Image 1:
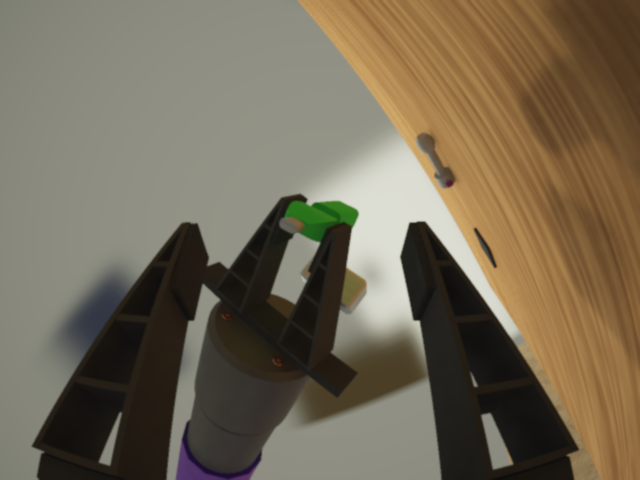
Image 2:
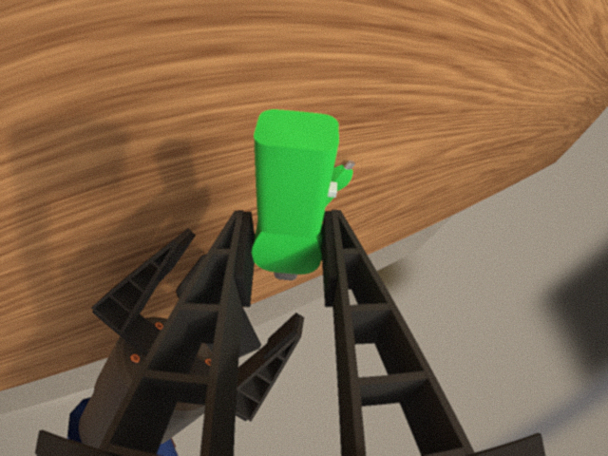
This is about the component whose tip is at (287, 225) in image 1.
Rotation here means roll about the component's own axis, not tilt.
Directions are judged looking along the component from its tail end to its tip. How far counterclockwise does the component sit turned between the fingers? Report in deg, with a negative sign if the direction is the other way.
-4
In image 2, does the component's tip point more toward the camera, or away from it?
away
